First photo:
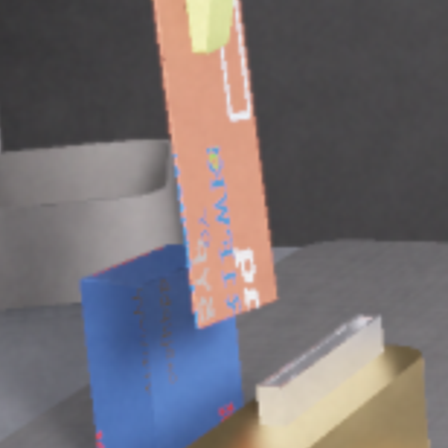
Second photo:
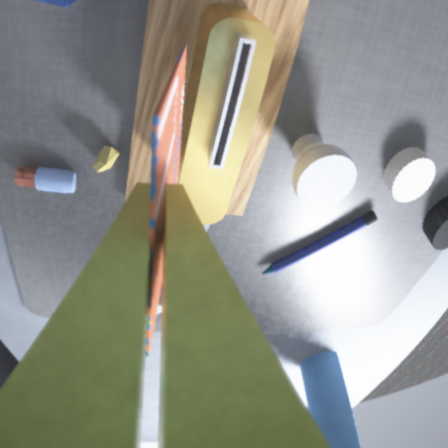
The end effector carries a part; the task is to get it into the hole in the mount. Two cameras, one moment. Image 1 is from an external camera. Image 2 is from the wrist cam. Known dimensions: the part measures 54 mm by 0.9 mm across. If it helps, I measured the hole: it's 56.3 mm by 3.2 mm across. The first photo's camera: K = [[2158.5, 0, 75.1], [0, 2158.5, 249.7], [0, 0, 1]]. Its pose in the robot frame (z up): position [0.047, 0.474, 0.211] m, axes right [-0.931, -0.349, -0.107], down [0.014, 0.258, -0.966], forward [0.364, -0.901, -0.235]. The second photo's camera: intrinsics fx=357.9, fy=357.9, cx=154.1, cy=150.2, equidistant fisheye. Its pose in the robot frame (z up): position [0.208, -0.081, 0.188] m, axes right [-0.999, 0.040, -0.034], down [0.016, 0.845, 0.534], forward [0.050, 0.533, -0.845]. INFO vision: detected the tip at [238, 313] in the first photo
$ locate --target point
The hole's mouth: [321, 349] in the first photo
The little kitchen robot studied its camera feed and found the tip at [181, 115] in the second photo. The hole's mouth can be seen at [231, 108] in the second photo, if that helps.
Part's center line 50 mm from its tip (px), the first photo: [212, 113]
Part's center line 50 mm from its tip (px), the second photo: [169, 174]
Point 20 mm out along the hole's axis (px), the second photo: [239, 132]
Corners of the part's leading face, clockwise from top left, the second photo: [184, 48], [186, 48], [178, 174], [176, 174]
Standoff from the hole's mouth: 8.7 mm
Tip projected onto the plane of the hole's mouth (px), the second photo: [180, 105]
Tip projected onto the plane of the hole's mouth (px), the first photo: [241, 347]
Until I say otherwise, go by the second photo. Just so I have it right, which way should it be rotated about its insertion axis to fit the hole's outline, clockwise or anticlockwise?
Clockwise
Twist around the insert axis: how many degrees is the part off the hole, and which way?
6°, counterclockwise
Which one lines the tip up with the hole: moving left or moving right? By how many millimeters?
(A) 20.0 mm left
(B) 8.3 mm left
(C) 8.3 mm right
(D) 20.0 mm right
D
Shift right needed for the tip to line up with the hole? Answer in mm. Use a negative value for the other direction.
20.0
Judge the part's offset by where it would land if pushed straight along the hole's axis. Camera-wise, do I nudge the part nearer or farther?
farther
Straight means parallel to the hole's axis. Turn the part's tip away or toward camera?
toward
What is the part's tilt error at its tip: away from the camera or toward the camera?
The tip is off by 10° away from the camera.
